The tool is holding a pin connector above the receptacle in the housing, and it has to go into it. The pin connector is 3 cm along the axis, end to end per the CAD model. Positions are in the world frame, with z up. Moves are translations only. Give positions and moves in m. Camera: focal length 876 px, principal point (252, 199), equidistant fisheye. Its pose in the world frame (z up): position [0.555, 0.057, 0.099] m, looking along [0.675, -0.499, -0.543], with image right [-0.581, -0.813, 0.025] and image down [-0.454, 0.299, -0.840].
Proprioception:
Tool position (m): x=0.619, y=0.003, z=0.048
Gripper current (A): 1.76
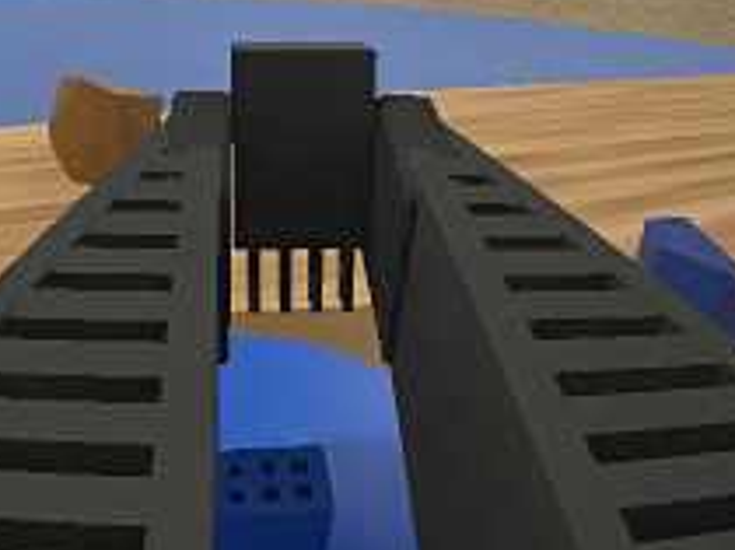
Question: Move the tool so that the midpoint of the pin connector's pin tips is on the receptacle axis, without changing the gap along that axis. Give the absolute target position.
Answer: x=0.607, y=0.018, z=0.048
